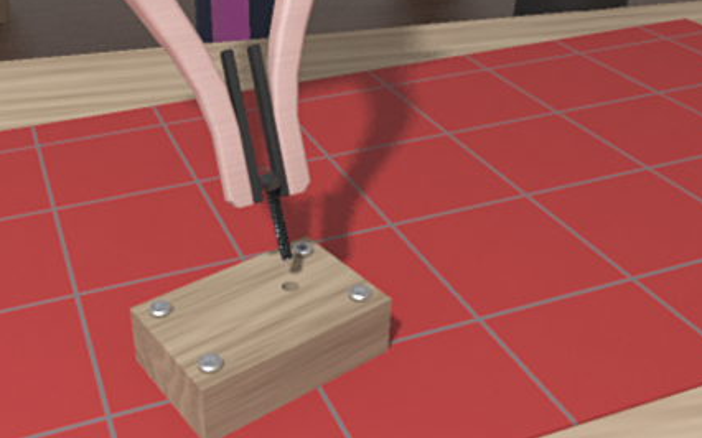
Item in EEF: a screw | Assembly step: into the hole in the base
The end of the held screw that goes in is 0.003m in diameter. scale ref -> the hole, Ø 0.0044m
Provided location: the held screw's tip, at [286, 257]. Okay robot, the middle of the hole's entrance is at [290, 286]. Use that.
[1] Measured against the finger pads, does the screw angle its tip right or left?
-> right
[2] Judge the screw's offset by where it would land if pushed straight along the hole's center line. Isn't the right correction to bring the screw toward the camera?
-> Yes
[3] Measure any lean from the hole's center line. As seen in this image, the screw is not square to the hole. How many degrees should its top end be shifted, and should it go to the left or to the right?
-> 10 degrees, to the right
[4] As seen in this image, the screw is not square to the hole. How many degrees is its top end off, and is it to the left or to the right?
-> 10 degrees, to the left
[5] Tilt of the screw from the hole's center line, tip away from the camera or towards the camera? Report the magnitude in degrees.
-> 2° away
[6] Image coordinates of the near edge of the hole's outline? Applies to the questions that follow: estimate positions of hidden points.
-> [290, 291]
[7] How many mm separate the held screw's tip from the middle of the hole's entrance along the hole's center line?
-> 8.0 mm
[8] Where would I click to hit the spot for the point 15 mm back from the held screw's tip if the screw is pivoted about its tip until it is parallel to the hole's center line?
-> [286, 206]
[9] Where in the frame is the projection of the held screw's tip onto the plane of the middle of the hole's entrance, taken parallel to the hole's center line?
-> [287, 283]
